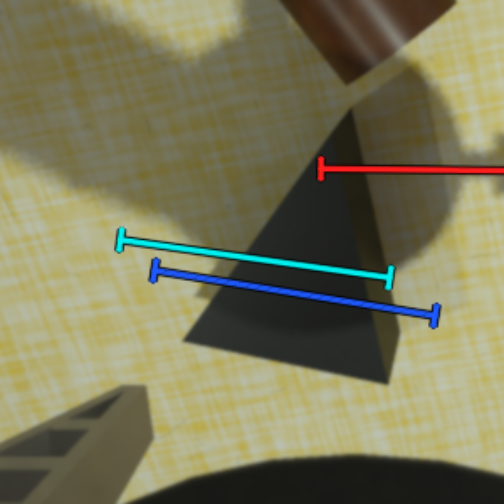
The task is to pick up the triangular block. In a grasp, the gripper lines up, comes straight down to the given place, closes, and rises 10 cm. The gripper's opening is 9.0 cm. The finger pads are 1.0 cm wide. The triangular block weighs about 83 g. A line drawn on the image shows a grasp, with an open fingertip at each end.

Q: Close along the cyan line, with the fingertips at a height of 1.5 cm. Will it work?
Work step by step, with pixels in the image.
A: Open fingertips: (120, 239) and (389, 277)
Way in: clear.
The fingers overlap it by 1.9 cm from their tips.
Width at the pads: 5.2 cm
Once gripped, the pads press on it about 25° from head-on.
Weight: about 83 g
Center of mass: (312, 268), 0.1 cm horizontally from the middle of where it's gripped
The pads can hold that.
Answer: Yes.
